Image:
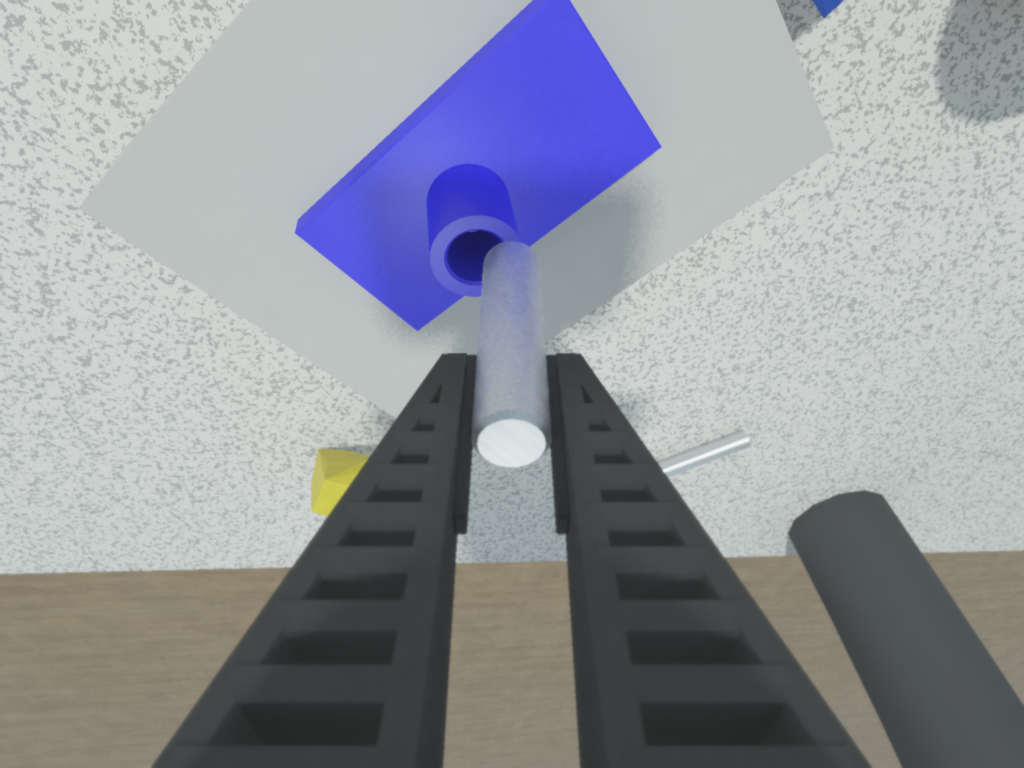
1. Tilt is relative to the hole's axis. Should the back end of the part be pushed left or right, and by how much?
Right, 7°

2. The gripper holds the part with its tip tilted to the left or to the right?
The tip is tilted to the right.

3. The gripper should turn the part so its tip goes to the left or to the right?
So the tip goes to the left.

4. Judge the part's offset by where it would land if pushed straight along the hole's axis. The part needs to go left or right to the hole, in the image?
Left

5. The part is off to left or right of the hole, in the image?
Right

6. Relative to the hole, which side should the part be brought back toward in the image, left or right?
Left

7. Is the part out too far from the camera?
Yes

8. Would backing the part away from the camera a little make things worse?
Yes

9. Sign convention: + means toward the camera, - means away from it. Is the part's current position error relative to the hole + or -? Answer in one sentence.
The error is -.

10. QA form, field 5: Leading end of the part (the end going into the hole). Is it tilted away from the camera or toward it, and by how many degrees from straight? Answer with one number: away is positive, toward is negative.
5°
